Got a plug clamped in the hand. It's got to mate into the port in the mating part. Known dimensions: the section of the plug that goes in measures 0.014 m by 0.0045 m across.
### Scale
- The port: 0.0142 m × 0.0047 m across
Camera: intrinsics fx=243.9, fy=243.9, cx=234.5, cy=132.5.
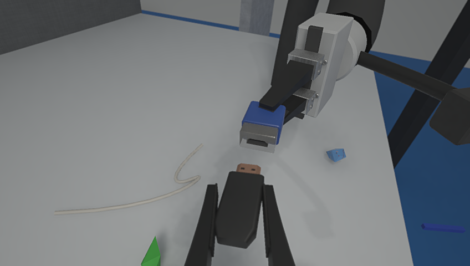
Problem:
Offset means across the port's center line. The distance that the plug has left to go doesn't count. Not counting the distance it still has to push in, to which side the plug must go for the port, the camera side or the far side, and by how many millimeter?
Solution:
To the camera side, 1.6 mm.

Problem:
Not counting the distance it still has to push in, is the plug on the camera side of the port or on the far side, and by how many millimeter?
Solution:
On the far side, 1.6 mm.

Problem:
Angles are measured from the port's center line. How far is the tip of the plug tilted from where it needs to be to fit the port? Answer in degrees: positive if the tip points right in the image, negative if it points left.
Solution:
-4°

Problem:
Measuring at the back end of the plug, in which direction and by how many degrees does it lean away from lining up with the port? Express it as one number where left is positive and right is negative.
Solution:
-4°
